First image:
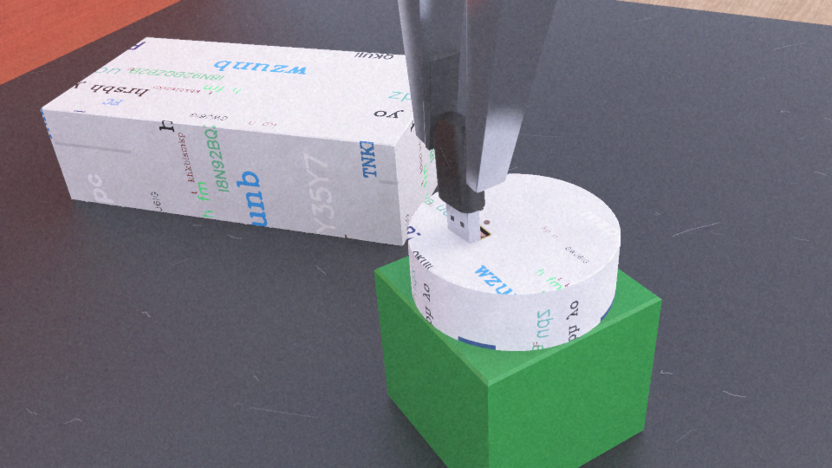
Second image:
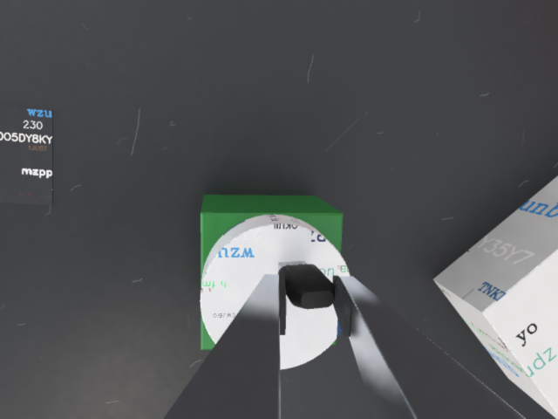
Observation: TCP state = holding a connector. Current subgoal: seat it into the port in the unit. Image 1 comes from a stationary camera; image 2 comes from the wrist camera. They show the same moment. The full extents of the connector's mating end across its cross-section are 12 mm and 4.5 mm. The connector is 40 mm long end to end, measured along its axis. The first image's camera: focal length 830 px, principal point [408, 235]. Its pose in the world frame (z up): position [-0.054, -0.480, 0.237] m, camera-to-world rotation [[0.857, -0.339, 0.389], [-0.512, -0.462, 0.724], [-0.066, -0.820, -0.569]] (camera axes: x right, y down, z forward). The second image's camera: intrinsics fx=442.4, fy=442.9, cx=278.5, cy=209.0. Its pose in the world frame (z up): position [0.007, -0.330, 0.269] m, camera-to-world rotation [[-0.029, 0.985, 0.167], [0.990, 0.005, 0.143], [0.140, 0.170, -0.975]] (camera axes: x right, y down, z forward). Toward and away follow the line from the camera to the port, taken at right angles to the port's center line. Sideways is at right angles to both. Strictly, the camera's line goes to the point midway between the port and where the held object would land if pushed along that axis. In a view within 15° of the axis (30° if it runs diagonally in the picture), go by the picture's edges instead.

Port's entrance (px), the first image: [473, 228]
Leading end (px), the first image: [464, 234]
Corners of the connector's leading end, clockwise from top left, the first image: [447, 229], [458, 224], [481, 239], [469, 244]
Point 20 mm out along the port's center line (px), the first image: [471, 174]
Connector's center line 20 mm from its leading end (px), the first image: [460, 178]
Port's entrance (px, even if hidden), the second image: [294, 276]
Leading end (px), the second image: [291, 266]
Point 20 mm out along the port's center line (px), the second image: [303, 292]
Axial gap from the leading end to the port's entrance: 0 mm
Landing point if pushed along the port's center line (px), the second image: [291, 266]
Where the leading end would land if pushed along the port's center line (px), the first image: [464, 235]

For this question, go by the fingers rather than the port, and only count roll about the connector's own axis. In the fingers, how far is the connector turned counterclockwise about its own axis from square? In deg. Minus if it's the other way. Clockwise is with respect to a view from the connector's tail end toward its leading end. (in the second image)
2

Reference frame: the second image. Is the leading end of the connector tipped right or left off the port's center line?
Left

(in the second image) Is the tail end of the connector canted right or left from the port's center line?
Right

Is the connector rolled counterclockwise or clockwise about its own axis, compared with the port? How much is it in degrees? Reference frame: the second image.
Counterclockwise, 2°

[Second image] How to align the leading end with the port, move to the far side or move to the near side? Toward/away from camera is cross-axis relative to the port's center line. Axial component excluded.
Far side

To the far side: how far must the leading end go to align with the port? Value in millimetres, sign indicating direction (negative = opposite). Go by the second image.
5

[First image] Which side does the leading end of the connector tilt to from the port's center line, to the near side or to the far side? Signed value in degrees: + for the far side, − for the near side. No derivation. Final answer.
-3

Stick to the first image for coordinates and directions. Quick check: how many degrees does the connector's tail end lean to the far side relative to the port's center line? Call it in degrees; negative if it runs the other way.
3
